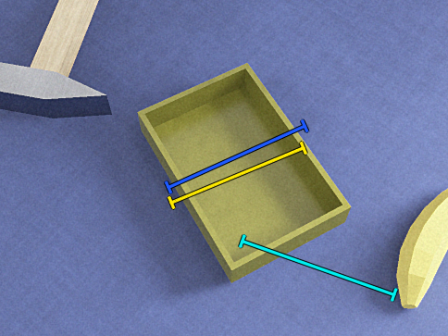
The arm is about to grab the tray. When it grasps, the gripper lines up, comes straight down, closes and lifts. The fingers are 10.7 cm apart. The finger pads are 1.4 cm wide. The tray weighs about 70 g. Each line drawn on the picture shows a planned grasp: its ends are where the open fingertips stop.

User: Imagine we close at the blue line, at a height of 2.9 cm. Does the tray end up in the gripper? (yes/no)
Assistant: no
